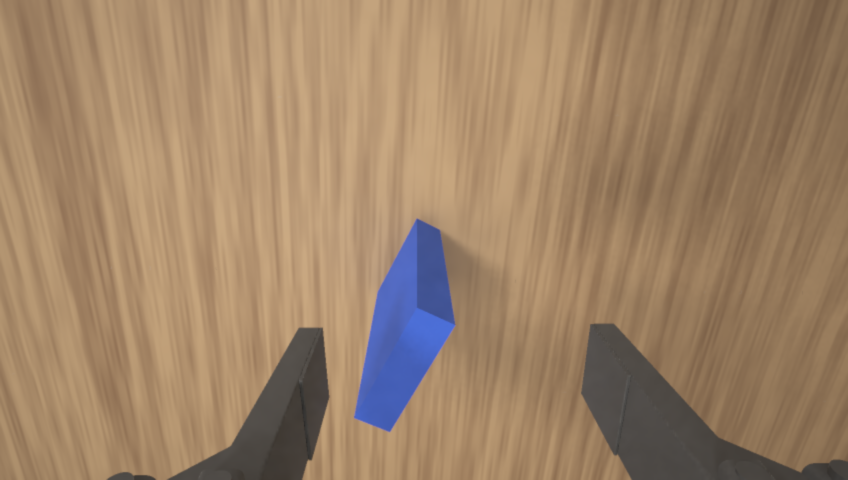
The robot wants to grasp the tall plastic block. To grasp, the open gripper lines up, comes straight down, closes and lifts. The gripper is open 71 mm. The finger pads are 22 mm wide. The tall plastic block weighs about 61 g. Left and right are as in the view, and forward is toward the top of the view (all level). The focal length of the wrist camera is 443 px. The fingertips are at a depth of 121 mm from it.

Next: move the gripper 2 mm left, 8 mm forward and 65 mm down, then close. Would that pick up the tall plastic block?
No
